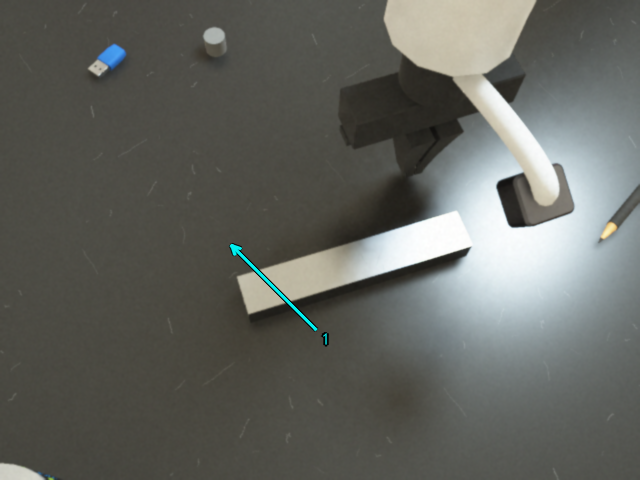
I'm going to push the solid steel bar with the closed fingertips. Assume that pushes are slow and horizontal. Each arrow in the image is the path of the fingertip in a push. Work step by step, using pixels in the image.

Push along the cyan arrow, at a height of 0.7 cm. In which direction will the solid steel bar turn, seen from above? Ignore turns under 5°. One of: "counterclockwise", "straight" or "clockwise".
Center of mass: (355, 266)
Path: (315, 329) to (231, 245)
Looking along the push, its line passes 5.3 cm left of the center of mass.
Pushing on the left turns it clockwise.
Answer: clockwise
